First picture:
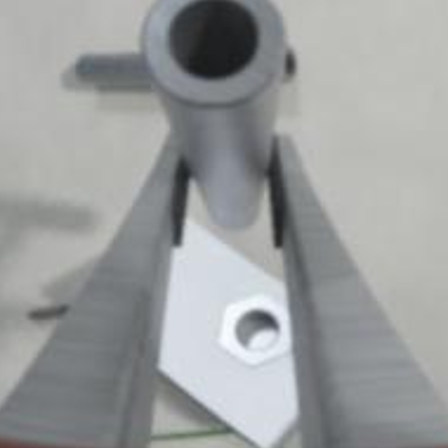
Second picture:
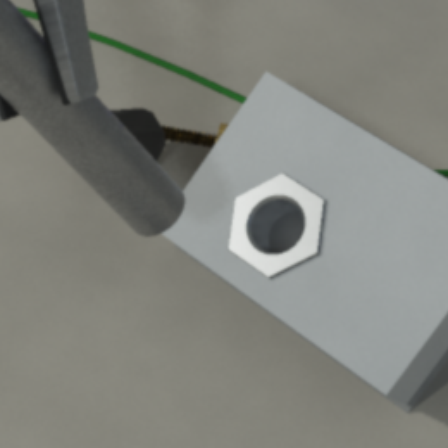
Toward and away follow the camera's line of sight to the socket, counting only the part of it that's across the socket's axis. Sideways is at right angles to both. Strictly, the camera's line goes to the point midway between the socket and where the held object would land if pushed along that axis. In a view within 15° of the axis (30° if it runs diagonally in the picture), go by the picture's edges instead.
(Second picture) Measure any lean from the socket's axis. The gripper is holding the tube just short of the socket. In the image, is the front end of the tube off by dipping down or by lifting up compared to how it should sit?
down

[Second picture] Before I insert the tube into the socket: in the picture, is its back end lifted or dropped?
Lifted

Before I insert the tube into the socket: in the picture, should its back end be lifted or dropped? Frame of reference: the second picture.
Dropped

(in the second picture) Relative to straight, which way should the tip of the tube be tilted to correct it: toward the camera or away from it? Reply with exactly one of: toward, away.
away

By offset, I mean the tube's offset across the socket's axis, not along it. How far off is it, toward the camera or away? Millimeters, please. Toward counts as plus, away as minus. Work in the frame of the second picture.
+8.6 mm

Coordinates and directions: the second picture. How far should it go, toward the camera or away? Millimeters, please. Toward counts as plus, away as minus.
-8.6 mm

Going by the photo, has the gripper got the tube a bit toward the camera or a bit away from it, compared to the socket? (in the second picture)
A bit toward the camera, 8.6 mm.

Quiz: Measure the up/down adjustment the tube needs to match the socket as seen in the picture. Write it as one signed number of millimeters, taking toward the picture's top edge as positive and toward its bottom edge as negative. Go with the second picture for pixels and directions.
+11.8 mm
